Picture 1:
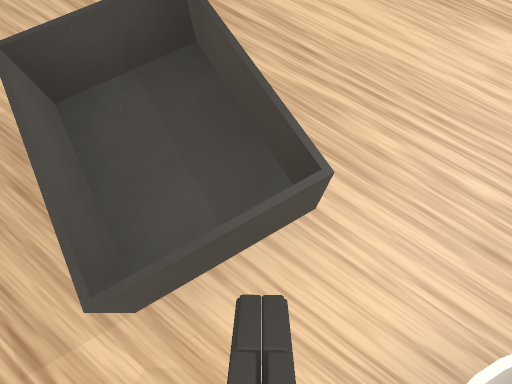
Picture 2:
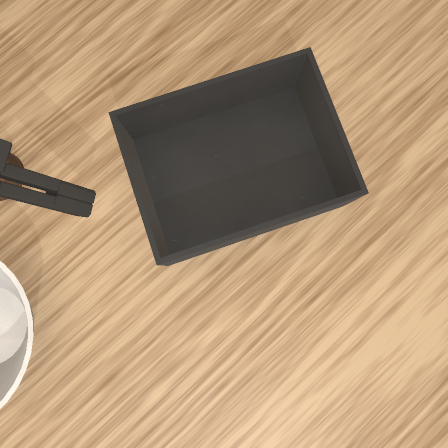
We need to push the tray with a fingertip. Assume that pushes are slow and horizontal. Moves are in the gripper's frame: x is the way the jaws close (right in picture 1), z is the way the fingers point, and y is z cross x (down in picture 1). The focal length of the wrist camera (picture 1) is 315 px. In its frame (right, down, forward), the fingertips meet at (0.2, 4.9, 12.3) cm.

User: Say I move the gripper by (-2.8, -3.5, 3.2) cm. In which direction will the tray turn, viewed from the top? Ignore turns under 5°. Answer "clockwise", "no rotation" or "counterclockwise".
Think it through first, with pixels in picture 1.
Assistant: The push goes from (261, 317) to (199, 201).
In picture 1, it goes mostly up.
The center of mass is at (164, 137). Projected to the push's height, it's at (148, 108).
The push's line passes through the center of mass.
Pushing up, through the center of mass, slides it with almost no turn.
Answer: no rotation
